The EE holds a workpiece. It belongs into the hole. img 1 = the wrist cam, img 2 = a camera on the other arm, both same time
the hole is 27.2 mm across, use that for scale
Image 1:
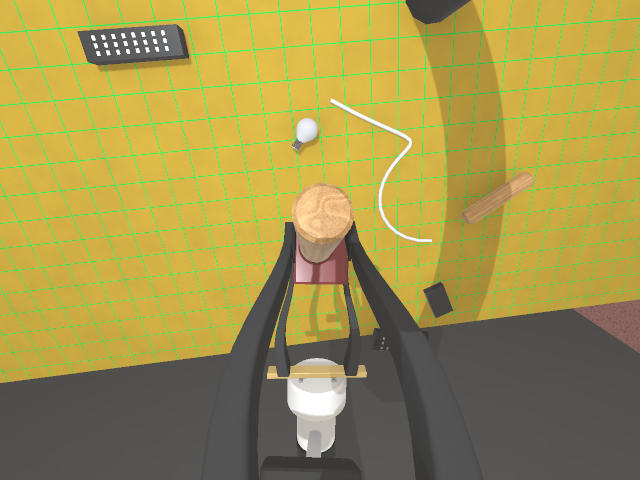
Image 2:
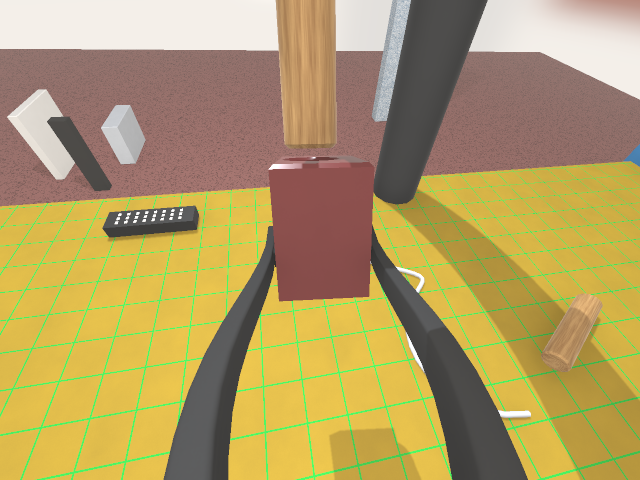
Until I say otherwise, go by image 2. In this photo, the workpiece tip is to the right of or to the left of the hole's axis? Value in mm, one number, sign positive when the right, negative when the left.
0.0
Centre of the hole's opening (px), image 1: [316, 247]
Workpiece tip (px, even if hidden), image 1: [316, 246]
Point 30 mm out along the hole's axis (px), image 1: [317, 242]
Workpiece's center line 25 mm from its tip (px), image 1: [317, 242]
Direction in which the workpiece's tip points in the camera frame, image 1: [-0.06, 0.15, 0.99]
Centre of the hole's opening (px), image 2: [311, 158]
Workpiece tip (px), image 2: [310, 147]
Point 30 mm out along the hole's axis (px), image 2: [309, 95]
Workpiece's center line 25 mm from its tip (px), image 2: [308, 94]
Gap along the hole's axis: 5.5 mm
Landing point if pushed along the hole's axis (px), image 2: [311, 158]
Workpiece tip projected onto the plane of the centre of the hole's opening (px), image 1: [316, 247]
